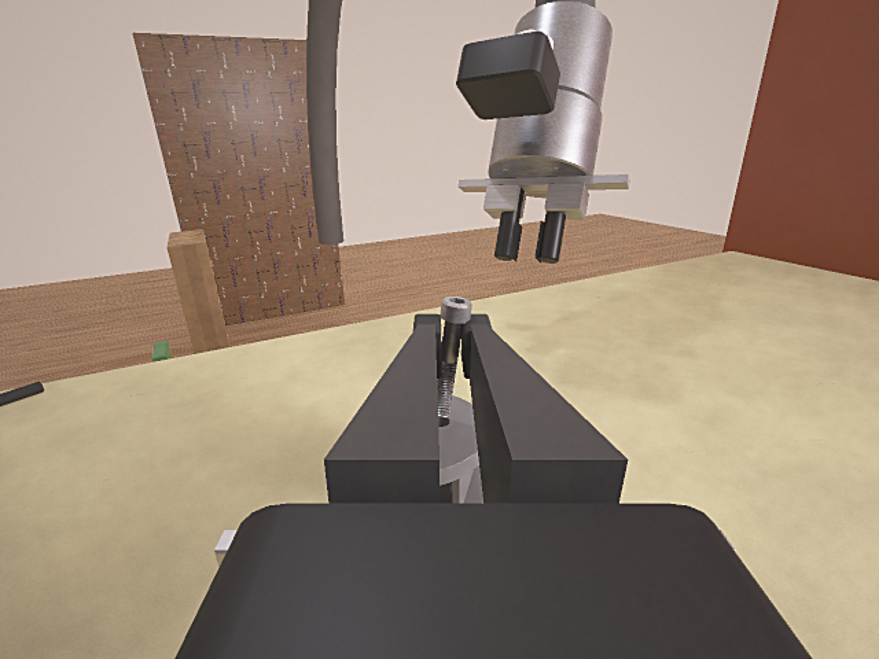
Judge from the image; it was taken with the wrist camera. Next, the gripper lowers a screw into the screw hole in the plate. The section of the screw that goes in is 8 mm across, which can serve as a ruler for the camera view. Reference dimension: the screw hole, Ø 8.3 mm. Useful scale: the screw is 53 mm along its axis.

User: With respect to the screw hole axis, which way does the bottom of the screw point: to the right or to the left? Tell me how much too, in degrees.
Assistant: 8° left

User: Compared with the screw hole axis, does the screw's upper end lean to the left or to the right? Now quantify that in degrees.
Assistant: 8° right

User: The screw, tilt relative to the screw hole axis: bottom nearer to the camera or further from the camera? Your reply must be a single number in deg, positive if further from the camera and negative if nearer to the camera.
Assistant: 0

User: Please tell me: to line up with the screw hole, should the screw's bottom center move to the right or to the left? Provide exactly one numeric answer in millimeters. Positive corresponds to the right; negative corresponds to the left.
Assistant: 0.0
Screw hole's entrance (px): (440, 421)
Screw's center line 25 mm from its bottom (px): (448, 363)
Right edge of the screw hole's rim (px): (450, 421)
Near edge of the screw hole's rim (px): (441, 426)
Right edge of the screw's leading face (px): (449, 414)
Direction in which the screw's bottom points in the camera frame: [-0.12, 0.91, 0.40]
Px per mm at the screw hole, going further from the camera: 1.3
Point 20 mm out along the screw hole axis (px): (439, 382)
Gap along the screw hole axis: 4.4 mm
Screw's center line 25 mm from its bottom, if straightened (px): (439, 362)
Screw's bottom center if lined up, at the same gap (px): (440, 413)
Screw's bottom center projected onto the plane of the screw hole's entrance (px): (440, 421)
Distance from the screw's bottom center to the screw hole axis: 0.0 mm
